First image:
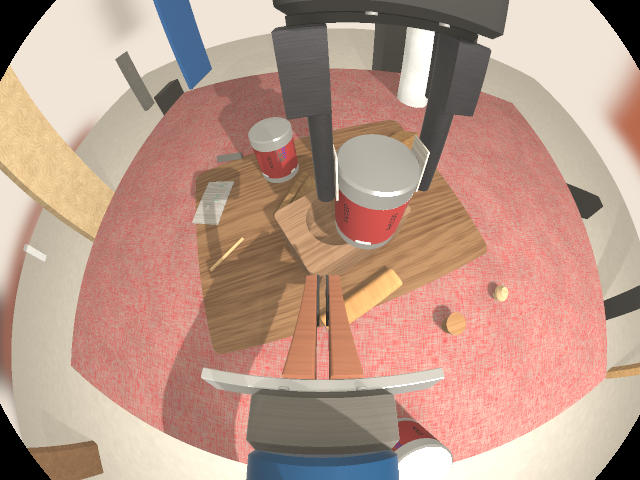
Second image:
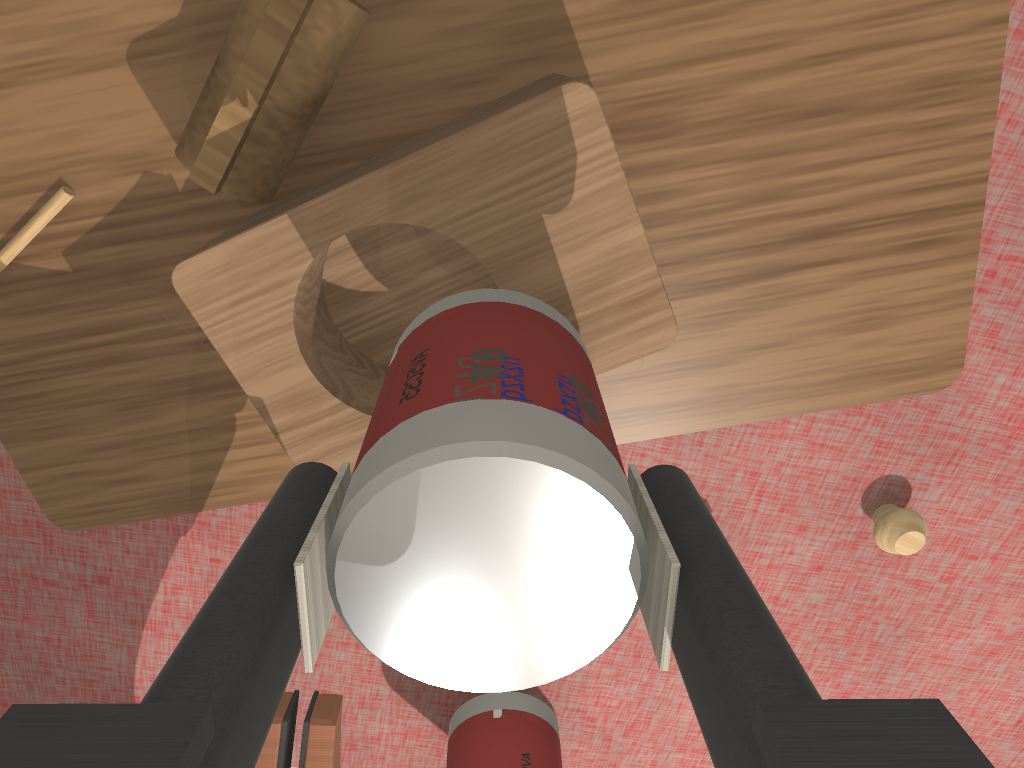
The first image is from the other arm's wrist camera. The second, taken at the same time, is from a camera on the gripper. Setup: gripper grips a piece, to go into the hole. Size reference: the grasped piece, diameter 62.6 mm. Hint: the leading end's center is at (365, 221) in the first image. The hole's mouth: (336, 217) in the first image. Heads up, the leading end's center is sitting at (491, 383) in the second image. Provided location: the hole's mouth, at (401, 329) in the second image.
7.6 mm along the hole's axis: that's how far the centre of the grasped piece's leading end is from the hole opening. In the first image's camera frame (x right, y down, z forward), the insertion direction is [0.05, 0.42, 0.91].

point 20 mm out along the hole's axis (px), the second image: (392, 355)
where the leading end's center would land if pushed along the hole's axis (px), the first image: (364, 225)
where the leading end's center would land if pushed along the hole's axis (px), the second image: (491, 372)
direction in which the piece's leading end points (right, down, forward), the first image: [0.05, 0.42, 0.91]

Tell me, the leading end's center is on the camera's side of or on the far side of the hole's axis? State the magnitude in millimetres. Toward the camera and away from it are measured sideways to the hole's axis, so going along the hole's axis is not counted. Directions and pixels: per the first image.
camera's side, 5.7 mm
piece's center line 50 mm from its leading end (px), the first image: (372, 192)

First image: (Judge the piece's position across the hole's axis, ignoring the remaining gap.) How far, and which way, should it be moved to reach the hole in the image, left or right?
31.1 mm left
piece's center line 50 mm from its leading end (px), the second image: (490, 473)

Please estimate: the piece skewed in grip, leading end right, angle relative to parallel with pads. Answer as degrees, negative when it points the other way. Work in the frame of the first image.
0
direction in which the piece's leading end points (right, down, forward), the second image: [-0.03, -0.43, 0.90]
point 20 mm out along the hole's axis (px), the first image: (336, 207)

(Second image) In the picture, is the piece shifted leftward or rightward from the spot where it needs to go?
It's shifted rightward.

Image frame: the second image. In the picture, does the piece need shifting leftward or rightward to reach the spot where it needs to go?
It needs shifting leftward.
